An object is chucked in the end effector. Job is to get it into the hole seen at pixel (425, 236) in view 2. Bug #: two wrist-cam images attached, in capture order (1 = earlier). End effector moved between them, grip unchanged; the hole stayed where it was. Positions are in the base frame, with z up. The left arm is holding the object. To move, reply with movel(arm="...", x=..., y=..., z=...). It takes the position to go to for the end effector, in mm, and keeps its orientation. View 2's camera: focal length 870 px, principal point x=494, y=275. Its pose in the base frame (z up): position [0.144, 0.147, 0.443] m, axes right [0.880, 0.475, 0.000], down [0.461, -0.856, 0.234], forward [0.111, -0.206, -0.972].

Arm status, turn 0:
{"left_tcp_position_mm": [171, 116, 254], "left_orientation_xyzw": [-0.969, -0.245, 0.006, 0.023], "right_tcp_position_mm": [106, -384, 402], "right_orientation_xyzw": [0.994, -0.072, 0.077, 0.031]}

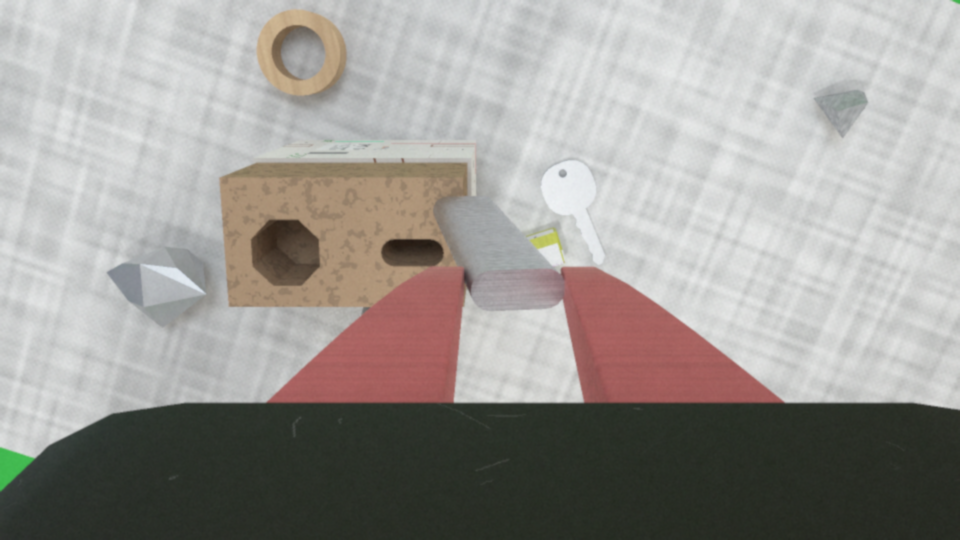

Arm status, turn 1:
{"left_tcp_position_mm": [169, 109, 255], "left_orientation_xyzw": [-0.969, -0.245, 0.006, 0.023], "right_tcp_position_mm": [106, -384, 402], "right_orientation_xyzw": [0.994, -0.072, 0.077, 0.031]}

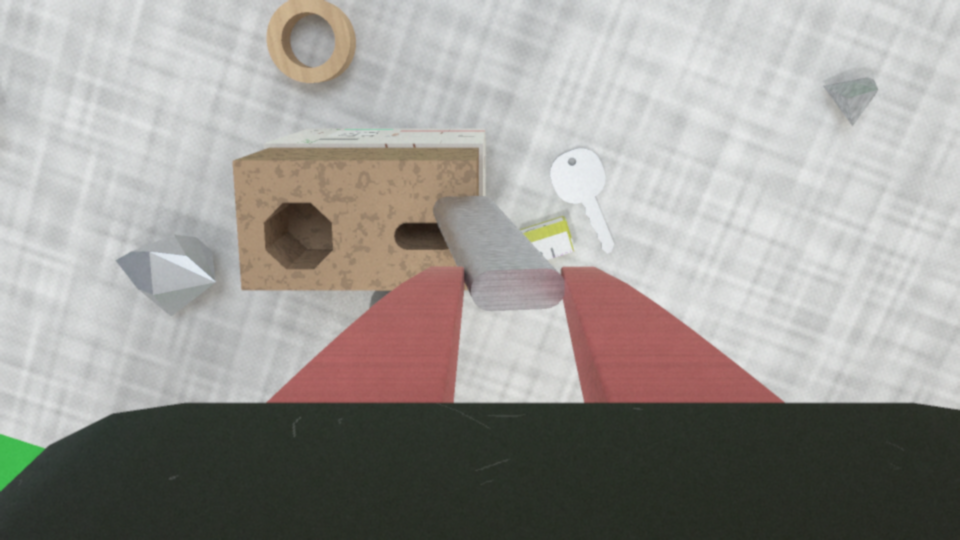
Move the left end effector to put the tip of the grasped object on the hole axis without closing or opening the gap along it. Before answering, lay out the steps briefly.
Now at [169, 109, 255]
Move by [-7, -14, 0]
x: 169 - 7 = 162
y: 109 - 14 = 95
z: 255 + 0 = 255
Answer: movel(arm="left", x=162, y=95, z=255)
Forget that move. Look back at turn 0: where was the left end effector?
[171, 116, 254]
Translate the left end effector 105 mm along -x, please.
movel(arm="left", x=64, y=109, z=255)
